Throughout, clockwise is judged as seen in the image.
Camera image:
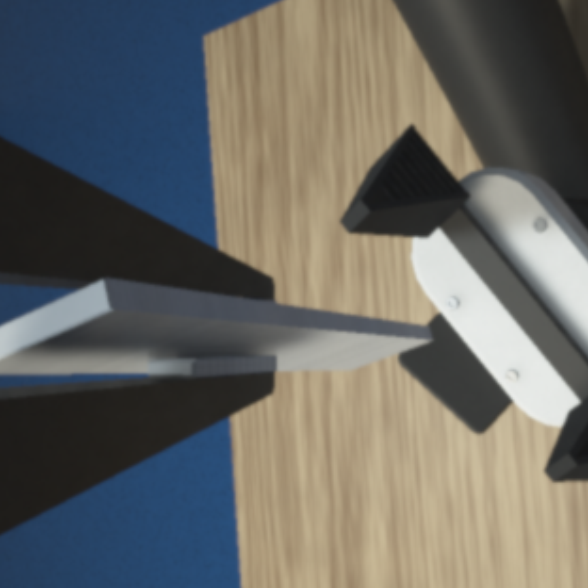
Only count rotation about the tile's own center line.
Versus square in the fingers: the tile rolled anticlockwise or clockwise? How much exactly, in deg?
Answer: Anticlockwise, 19°
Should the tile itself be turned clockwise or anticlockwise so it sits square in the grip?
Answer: Clockwise
